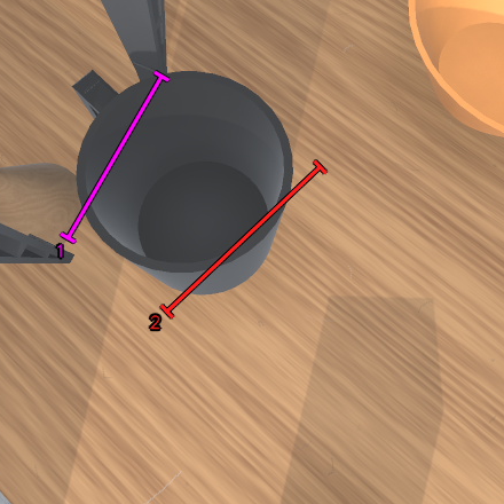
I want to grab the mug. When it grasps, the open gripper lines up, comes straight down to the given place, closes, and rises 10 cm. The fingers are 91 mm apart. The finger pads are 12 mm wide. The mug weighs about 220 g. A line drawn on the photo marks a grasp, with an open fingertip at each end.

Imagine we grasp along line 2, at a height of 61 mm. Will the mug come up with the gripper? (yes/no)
no
